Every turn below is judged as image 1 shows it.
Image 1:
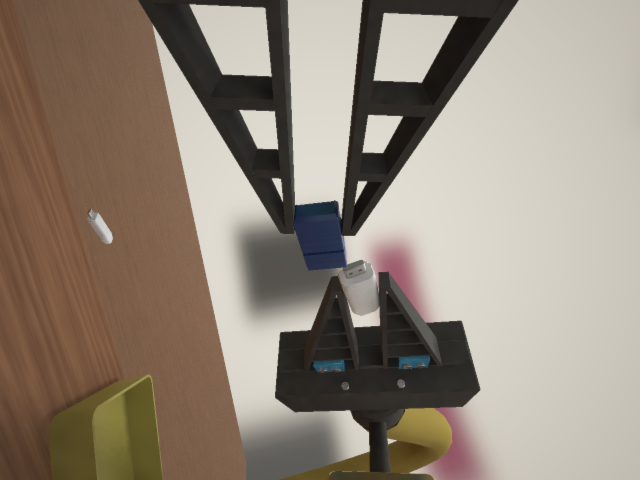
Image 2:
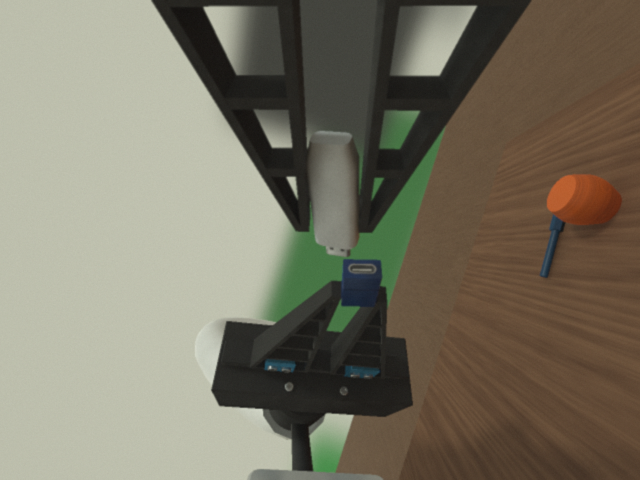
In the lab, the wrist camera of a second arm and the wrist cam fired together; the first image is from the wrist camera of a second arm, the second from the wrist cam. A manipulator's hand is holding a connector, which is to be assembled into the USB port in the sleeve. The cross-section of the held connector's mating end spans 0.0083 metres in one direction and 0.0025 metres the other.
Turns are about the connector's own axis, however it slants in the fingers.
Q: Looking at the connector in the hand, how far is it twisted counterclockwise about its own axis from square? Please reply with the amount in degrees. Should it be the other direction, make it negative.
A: 14.4

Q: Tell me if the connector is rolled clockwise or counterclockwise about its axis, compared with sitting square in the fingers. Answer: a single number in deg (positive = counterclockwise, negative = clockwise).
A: 14.4
